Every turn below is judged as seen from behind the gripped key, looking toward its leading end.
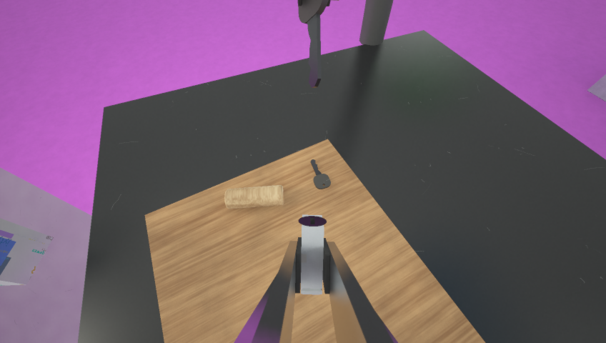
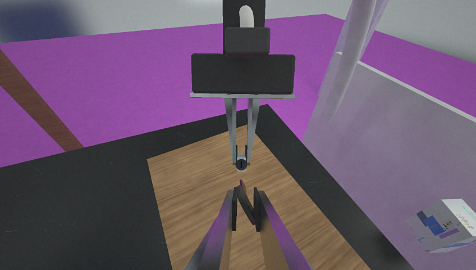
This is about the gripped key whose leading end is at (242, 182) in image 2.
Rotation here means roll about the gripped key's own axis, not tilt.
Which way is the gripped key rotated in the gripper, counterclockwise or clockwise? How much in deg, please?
29.7 deg counterclockwise
